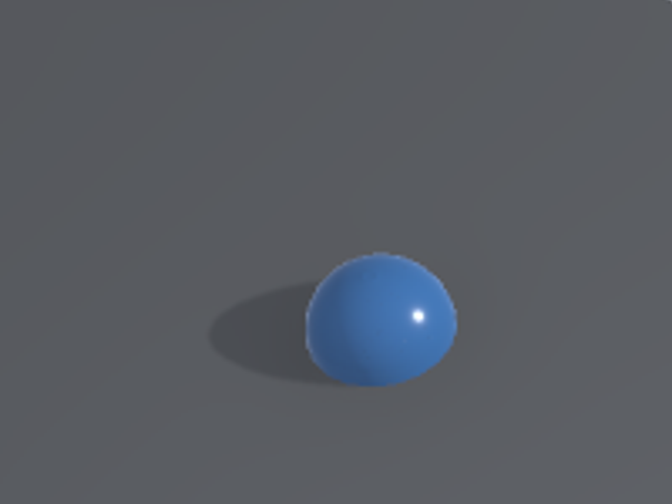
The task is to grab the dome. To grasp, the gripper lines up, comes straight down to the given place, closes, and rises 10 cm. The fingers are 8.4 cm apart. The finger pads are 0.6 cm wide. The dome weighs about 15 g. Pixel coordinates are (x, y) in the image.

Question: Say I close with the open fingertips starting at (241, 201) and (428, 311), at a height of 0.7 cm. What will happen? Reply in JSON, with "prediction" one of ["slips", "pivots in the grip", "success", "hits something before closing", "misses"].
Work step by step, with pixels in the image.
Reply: Way in: a finger hits the dome at (416, 295).
Answer: {"prediction": "hits something before closing"}
